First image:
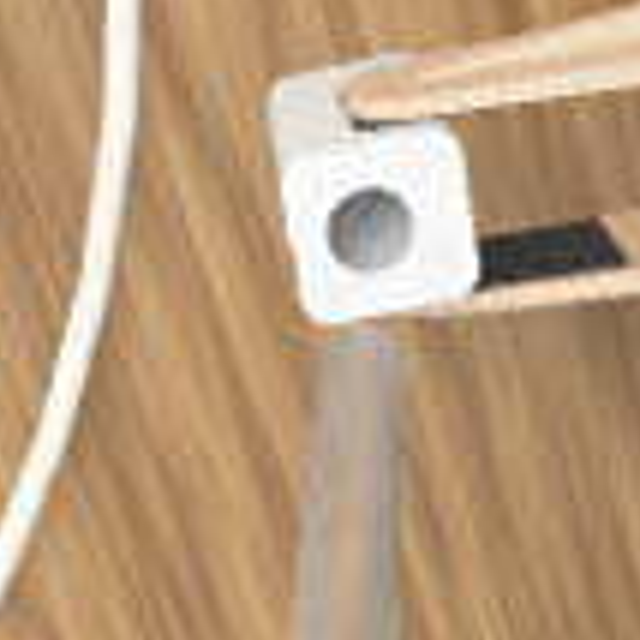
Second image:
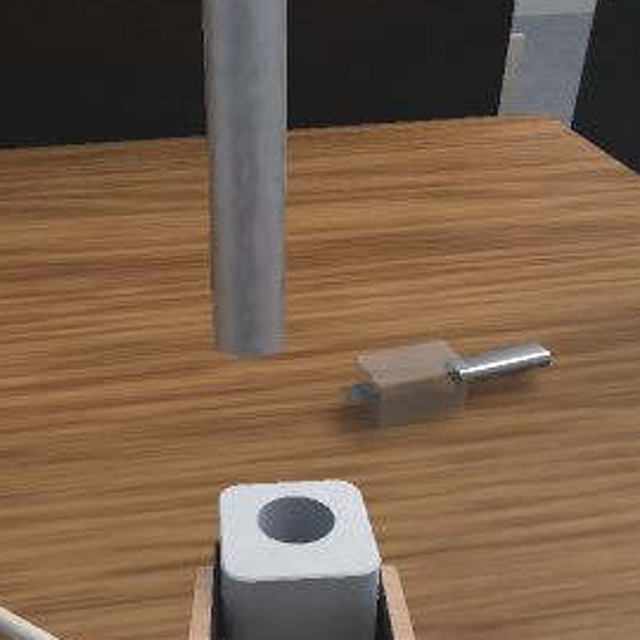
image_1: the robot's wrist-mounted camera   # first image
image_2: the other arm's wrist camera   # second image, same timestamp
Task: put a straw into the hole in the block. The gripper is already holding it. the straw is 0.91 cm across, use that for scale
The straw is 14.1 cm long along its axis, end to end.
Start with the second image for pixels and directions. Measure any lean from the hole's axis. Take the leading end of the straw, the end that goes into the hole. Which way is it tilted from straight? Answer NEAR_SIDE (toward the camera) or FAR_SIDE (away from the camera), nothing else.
NEAR_SIDE
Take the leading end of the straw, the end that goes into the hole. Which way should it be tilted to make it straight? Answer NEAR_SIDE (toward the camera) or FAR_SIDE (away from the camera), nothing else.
FAR_SIDE
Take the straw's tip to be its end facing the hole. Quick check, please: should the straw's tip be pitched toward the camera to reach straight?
No
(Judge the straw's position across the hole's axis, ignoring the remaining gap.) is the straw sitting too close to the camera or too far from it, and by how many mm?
too far from the camera, 3.3 mm
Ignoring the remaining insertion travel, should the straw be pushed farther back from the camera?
No.
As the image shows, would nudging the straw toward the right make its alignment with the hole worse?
No
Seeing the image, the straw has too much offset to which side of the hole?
The left
